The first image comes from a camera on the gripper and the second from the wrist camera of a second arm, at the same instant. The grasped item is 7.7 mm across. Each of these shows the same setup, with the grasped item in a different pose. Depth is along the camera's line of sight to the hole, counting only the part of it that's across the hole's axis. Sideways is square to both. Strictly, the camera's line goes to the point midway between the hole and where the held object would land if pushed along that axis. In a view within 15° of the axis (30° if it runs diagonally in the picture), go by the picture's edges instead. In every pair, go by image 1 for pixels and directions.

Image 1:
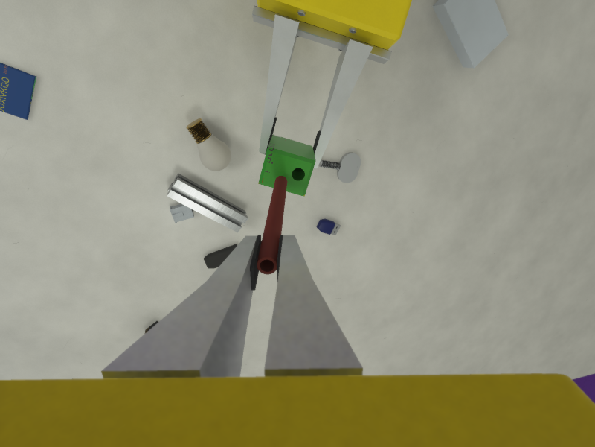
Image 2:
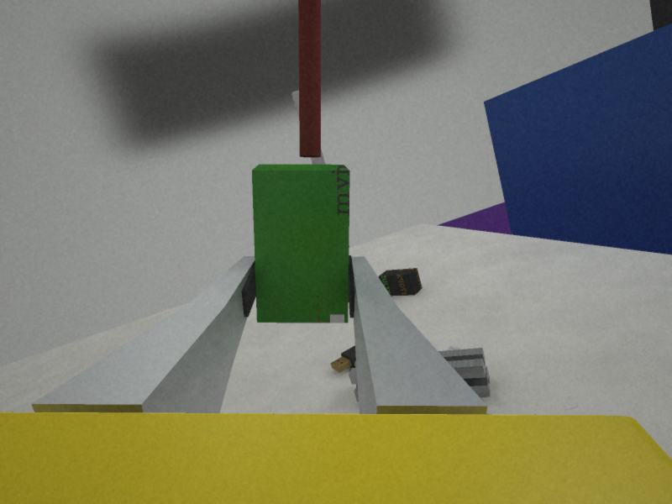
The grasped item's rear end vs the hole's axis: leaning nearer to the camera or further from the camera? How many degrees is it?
2° further
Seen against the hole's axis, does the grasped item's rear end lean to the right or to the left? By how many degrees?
1° left
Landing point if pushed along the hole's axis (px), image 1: (281, 180)
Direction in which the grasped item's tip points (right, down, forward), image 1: [0.01, -0.41, 0.91]
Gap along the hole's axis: 3 mm

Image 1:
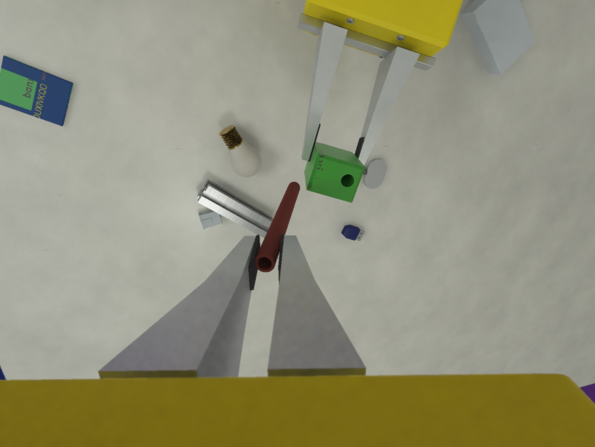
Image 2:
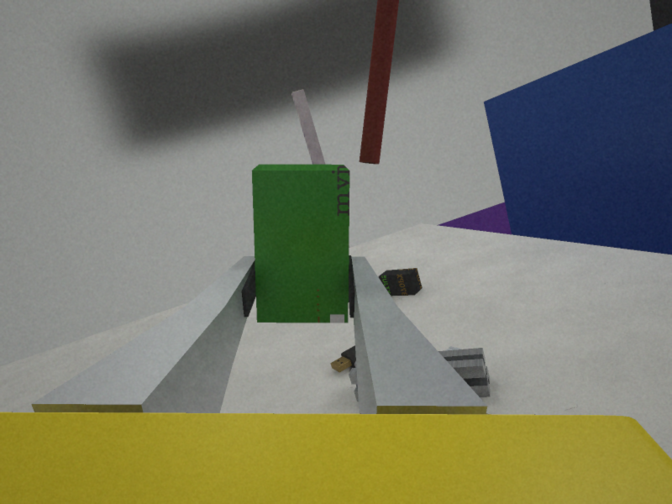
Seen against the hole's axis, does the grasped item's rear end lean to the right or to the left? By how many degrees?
6° left
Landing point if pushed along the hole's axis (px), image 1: (294, 187)
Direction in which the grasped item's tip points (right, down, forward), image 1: [0.11, -0.37, 0.92]
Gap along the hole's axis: 1 mm

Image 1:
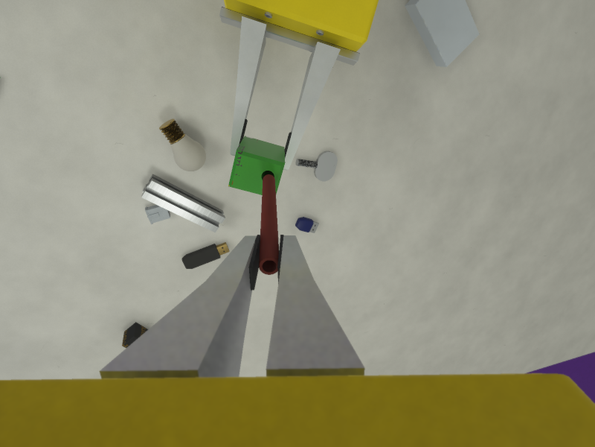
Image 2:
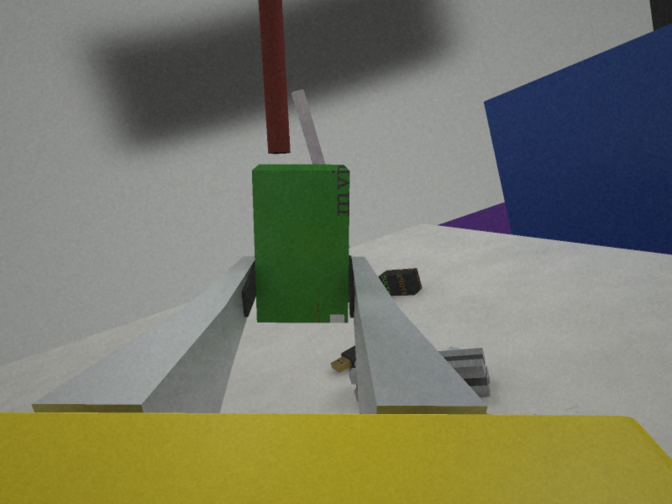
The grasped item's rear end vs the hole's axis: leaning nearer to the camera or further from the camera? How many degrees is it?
2° further
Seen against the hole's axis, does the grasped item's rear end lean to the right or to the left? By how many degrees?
2° right
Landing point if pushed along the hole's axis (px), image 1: (269, 178)
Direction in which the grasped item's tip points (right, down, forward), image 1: [-0.07, -0.42, 0.90]
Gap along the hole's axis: 4 mm

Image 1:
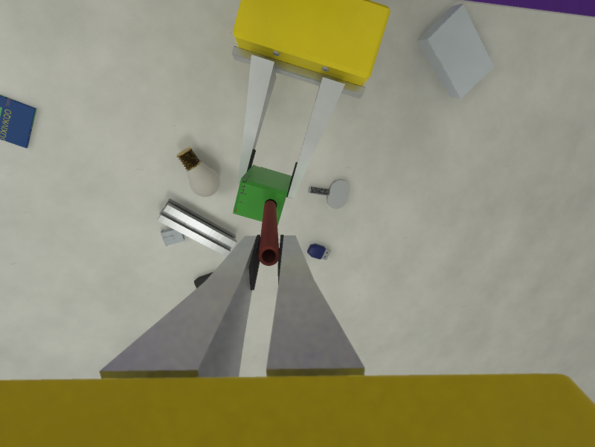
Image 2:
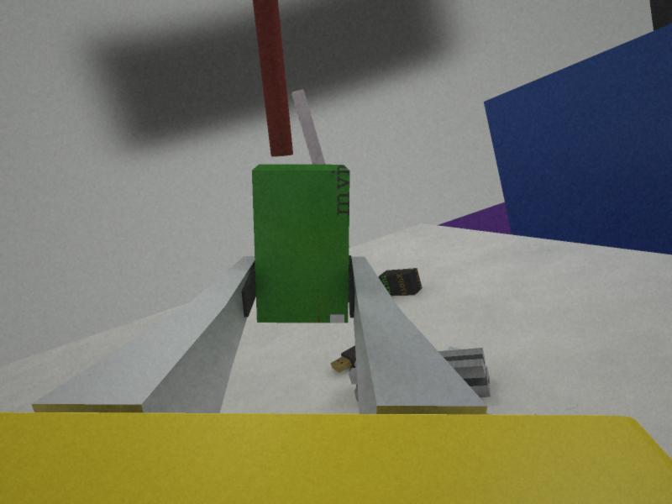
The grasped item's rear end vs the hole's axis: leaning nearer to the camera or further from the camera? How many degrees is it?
8° nearer
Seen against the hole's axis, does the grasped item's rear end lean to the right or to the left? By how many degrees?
3° right
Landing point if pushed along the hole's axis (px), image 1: (270, 205)
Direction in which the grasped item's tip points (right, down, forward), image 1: [-0.07, -0.22, 0.97]
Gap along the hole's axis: 3 mm

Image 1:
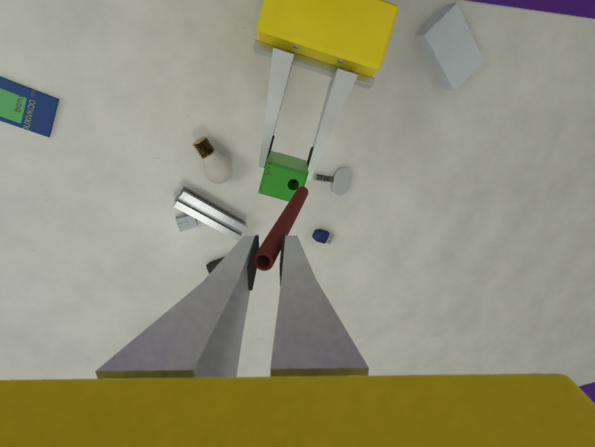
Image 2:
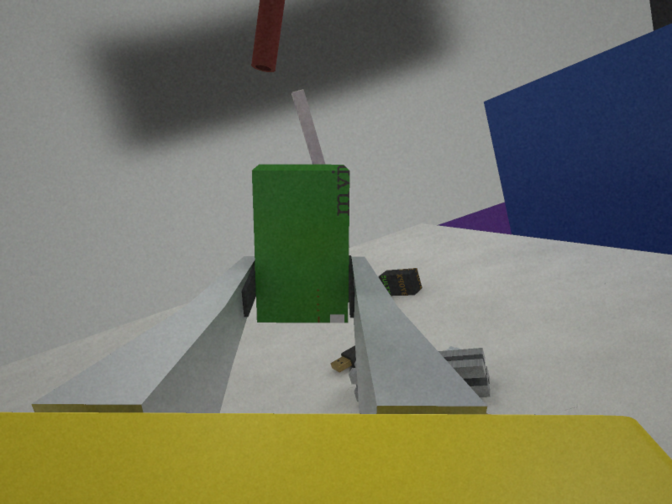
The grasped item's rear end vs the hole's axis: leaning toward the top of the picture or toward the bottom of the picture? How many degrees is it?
0°
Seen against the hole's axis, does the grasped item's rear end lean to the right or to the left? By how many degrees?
10° left
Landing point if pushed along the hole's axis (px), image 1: (301, 181)
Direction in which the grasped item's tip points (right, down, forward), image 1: [0.16, -0.33, 0.93]
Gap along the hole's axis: 30 mm

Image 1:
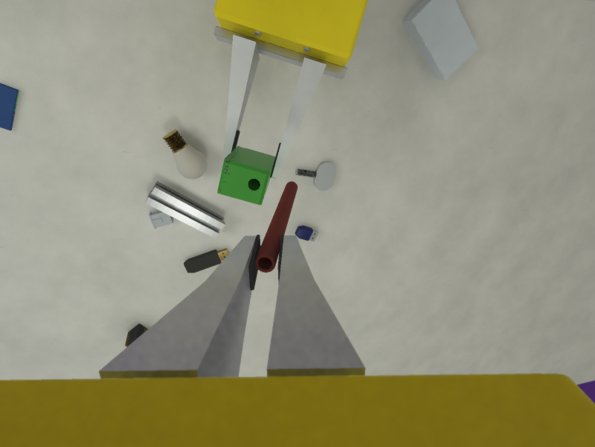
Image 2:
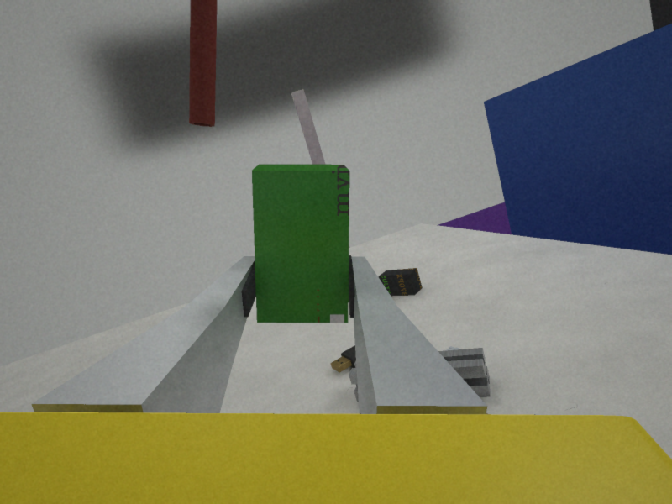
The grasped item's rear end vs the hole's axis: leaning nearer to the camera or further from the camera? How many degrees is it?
1° further
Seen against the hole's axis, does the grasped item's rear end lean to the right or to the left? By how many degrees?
4° left
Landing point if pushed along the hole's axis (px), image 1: (292, 182)
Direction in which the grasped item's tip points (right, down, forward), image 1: [0.09, -0.37, 0.93]
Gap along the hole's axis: 12 mm
